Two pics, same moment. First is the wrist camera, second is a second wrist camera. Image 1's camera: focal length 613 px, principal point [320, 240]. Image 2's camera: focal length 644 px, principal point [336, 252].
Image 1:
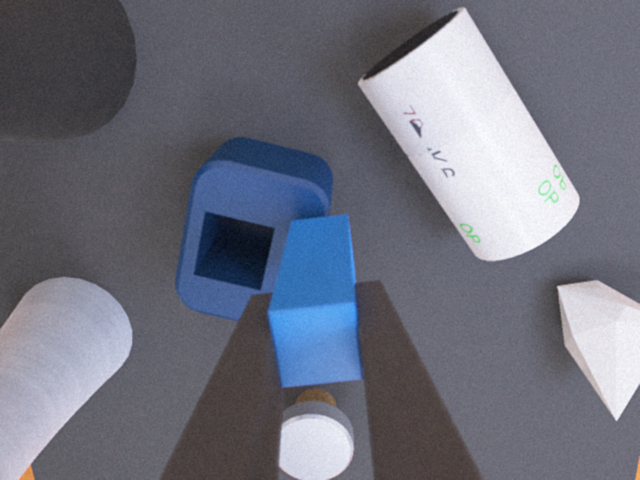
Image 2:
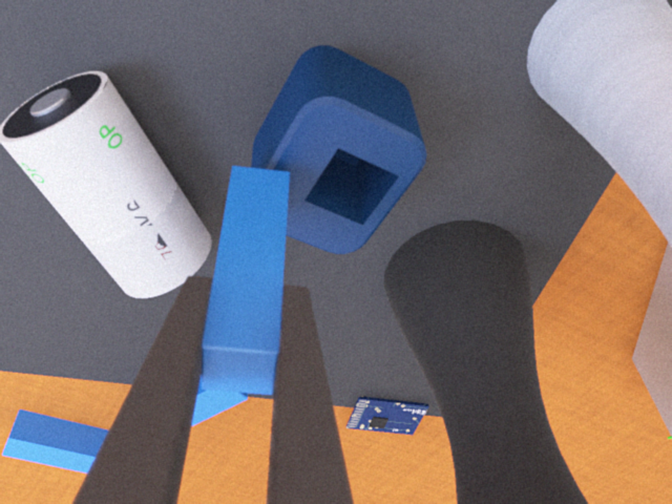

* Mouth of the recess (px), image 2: [351, 188]
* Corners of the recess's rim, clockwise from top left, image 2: [338, 147], [399, 176], [363, 225], [303, 200]
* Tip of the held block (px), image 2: [259, 190]

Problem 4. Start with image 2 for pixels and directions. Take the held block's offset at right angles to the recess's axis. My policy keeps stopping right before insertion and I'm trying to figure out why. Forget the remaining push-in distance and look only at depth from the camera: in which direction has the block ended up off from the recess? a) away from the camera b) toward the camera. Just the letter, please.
b
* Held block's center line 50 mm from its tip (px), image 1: [318, 325]
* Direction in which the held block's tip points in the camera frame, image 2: [-0.02, -0.69, 0.72]
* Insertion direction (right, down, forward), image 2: [-0.05, -0.66, 0.75]
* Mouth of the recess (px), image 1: [233, 251]

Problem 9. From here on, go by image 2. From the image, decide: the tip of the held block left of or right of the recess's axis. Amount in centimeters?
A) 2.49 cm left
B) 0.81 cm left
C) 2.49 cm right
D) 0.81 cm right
A

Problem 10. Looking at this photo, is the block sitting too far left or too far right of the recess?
It's sitting too far left.
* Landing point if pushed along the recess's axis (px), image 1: [323, 239]

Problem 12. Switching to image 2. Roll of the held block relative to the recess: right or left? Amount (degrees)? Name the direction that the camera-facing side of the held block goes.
Left, 21 degrees
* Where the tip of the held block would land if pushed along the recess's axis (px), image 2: [259, 182]
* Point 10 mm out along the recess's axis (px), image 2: [353, 210]
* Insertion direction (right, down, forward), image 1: [0.04, -0.35, 0.93]
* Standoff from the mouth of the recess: 0.35 cm
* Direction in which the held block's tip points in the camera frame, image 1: [0.02, -0.30, 0.95]
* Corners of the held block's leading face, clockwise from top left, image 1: [291, 220], [347, 213], [354, 266], [299, 273]
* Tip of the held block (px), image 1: [323, 243]
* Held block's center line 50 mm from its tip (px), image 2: [242, 338]

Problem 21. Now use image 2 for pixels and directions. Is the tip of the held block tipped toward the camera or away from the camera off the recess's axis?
Toward
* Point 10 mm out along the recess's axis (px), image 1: [226, 266]

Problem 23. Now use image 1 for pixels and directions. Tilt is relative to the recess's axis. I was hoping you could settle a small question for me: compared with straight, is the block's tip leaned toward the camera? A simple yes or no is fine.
No
